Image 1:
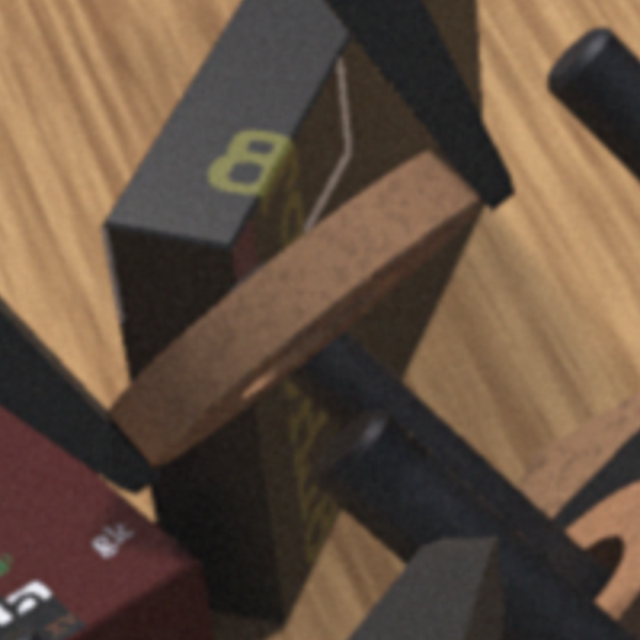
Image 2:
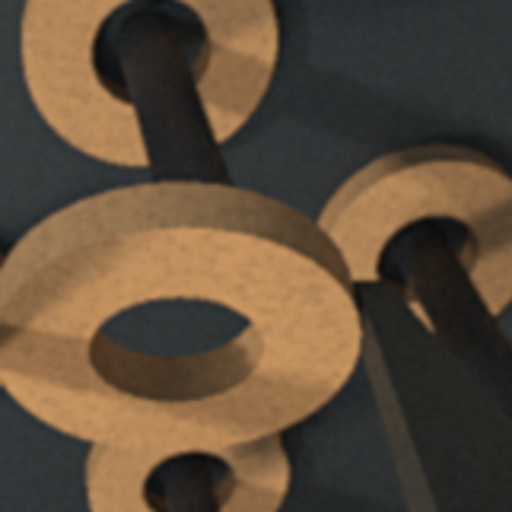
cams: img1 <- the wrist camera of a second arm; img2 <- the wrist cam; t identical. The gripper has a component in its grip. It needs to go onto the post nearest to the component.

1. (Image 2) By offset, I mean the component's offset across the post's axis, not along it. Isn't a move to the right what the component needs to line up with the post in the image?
Yes
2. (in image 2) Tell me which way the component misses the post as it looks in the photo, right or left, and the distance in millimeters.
Left, 5.3 millimeters
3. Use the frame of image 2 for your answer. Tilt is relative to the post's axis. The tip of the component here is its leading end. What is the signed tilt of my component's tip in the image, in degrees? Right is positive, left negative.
10°
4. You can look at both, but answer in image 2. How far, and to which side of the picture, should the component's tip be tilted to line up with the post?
10° to the left
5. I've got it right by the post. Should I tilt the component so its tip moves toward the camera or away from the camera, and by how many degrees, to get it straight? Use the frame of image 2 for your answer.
Tip away from the camera, 15°
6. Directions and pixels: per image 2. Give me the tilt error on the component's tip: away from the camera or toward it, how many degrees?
Toward the camera, 15°
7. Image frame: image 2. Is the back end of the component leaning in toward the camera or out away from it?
away
